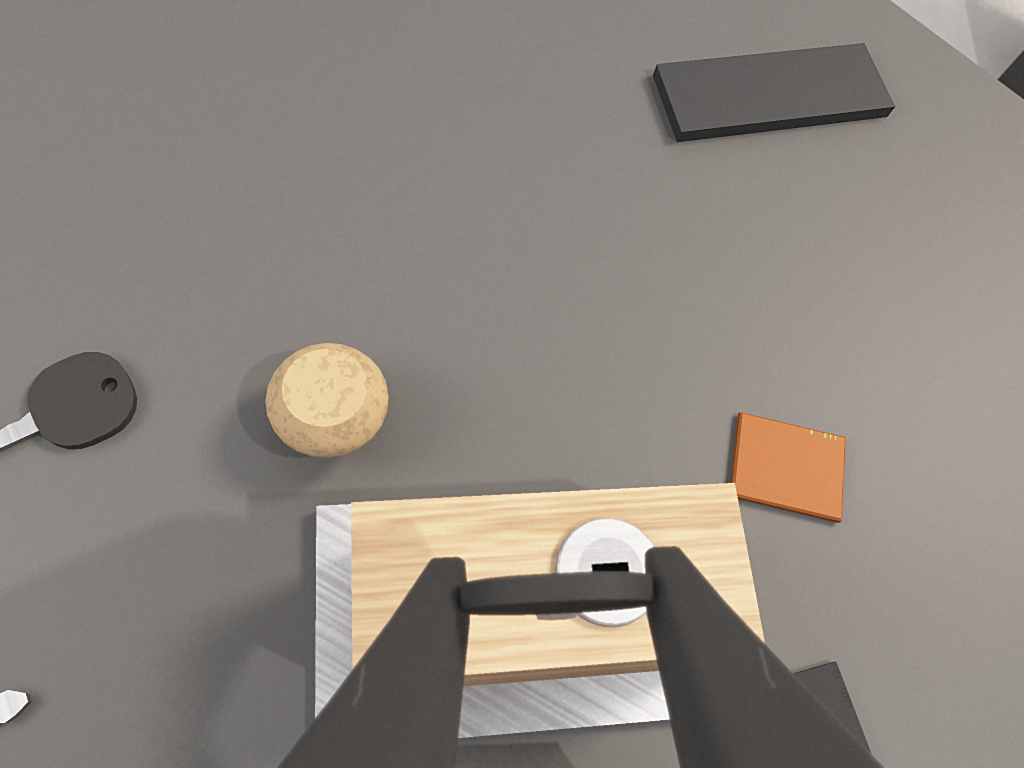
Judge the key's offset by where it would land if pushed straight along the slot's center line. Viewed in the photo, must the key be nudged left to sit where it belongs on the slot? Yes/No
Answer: No
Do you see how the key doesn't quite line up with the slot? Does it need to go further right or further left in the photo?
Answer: It needs to go further right.
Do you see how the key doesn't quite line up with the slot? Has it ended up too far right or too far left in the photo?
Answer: It's ended up too far left.
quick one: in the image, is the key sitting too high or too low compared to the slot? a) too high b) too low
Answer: b
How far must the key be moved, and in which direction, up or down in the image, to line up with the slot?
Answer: 10 mm up
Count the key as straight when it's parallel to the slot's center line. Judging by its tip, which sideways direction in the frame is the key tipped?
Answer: Right
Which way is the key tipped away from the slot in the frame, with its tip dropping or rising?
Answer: rising
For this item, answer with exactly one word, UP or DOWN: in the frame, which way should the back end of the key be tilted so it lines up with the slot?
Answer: UP
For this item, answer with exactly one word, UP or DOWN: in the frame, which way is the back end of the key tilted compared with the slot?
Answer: DOWN
